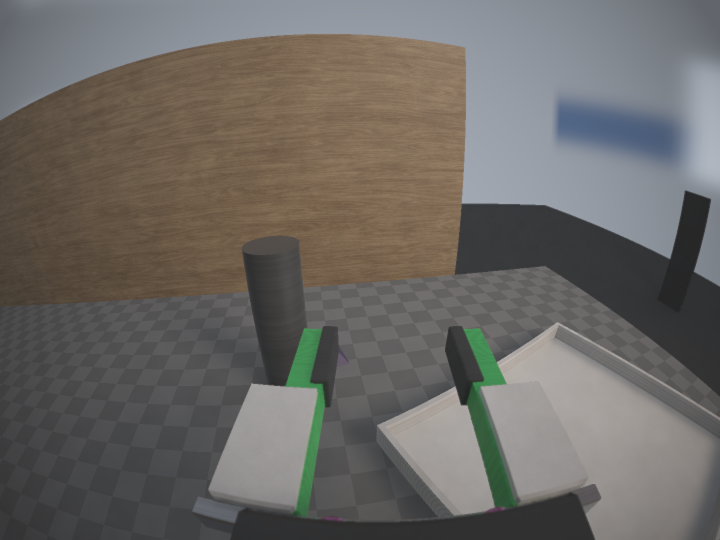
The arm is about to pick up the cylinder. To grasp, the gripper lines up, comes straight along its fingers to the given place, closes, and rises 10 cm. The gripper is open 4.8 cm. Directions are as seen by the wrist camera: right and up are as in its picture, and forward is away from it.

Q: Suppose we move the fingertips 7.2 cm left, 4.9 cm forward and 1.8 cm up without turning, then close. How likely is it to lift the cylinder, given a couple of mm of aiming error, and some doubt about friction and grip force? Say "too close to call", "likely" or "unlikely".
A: unlikely

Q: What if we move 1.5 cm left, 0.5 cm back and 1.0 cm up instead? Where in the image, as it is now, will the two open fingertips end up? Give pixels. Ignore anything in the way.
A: (303, 317) and (417, 319)

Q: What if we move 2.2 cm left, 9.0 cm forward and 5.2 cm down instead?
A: (318, 379) and (382, 380)

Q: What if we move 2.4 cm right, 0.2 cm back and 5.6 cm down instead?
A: (390, 449) and (485, 443)

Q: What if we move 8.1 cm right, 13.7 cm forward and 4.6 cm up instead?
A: (440, 252) and (490, 253)

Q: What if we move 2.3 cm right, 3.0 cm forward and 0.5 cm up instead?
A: (386, 317) and (472, 316)

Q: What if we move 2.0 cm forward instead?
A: (341, 330) and (435, 330)

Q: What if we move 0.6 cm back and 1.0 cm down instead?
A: (337, 365) and (449, 364)
